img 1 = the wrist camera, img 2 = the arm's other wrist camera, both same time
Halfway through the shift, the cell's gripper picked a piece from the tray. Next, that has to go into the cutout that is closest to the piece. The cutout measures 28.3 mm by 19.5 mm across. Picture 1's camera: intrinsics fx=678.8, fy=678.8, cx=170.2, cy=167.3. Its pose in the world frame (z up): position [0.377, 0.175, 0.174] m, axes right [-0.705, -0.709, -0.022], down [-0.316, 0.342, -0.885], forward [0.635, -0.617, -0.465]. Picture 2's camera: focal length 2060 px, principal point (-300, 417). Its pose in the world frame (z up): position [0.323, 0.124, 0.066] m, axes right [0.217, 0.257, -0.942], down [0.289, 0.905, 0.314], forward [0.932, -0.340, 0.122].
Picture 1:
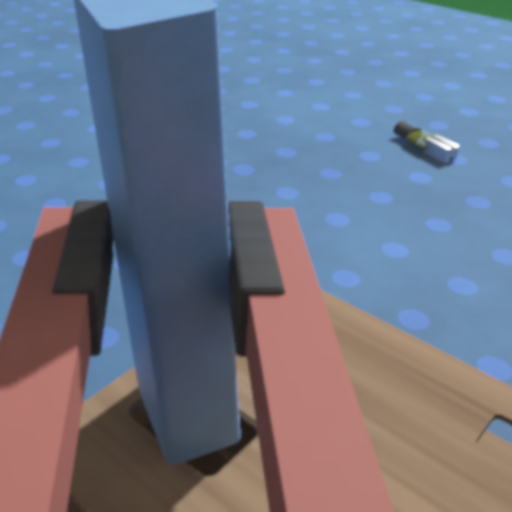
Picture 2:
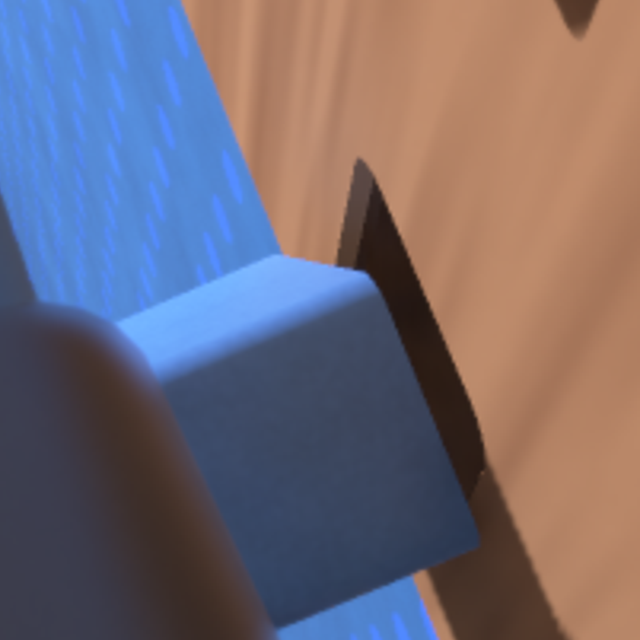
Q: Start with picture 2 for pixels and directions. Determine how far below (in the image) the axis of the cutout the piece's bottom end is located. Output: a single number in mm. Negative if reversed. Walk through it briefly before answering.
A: Tip at (367, 389), cutout at (399, 369)
Gap along the axis ≈ 2.0 mm
Pushed straight in, it lands at (395, 380)
Its miss has a component of 9.9 px toward the bottom of the picture
Scale that way ≈ 14.71 px/mm
Offset = 9.9 / 14.71 = 0.7 mm
Answer: 0.7
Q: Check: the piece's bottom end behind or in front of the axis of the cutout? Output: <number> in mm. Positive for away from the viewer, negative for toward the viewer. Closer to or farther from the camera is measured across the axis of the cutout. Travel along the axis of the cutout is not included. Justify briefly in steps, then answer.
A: Picture 2: tip at (367, 389), cutout at (399, 369)
Picture 1: tip at (186, 408), cutout at (194, 419)
Let g be the gap along the axis, d the offset away from picture 2's camera, and s the offset downward in picture 2
s ≈ 0.7 mm
In picture 2 it looks 2.4 mm out along the axis: 0.98 g + 0.19 d = 2.4
In picture 1 it looks -1.9 mm across the axis (right is positive): -0.52 d - 0.86 s = -1.9
Solving: g = 2.0 mm, d = 2.5 mm
Answer: 2.5
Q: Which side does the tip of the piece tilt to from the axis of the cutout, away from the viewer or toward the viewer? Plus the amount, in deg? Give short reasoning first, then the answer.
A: Tip at (367, 389)
10 mm back along its center line: (232, 447)
If it were straight, that would be at (226, 435)
The difference has a component of 0.5 px toward the viewer
At about 1.66 px/mm, that's 0.5 / 1.66 = 0.3 mm
Its tail end leans asin(0.3 / 10) = 2° that way, so its tip points away from the viewer
Answer: away, 2 degrees
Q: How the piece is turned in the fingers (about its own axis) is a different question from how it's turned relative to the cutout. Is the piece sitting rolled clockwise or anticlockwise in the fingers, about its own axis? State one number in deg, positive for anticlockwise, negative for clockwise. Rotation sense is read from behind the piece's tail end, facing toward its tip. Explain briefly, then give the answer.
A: Across its tip, its midline runs from (315, 262) to (419, 515)
Square in the fingers, that would run from (330, 271) to (403, 501)
So it's rolled about 19° anticlockwise
Answer: 19
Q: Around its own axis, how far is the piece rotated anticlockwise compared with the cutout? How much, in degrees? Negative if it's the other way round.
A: -26
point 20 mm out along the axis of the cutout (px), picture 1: (193, 360)
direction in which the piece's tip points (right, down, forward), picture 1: [0.09, 0.85, 0.52]
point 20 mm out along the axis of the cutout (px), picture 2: (113, 461)
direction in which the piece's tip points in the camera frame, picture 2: [0.91, -0.40, -0.09]
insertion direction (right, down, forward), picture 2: [0.94, -0.31, -0.12]
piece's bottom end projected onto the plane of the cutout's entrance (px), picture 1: (186, 414)
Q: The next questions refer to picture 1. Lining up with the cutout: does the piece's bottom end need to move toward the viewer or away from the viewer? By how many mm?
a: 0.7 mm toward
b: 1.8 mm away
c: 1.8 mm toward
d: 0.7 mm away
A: c
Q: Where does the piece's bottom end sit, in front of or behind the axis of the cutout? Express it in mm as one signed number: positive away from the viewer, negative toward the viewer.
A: 1.8
